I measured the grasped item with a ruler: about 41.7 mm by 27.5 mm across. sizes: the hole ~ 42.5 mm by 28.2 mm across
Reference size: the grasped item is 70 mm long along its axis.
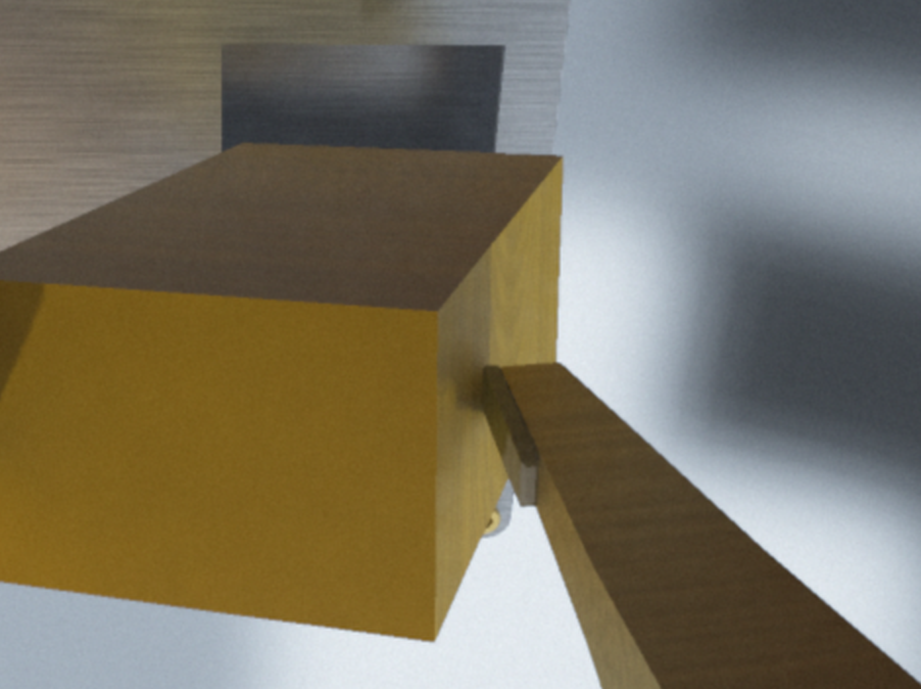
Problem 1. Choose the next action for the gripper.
Swing the grasped item's rear end 18° to the right and 19° further from the camera, pivoting on its tip. Roll it 4° clockwise, as seen from its rear end. Move the grasped item 0.7 mm to the right and 1.8 mm nearer to the camera. Then slide it straight in.

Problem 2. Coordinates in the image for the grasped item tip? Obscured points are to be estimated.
(397, 254)

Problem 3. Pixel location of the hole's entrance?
(361, 134)

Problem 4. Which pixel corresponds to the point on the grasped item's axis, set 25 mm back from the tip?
(342, 306)

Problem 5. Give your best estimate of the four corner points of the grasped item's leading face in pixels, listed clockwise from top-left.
(242, 142), (563, 155), (557, 368), (248, 343)

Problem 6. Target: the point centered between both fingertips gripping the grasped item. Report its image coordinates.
(229, 407)

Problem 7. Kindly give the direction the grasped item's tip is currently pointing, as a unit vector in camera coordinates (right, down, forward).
[0.28, -0.25, 0.93]

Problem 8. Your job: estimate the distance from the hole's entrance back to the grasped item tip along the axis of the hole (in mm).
37.9

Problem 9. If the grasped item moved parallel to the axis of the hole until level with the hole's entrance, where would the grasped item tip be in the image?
(360, 145)
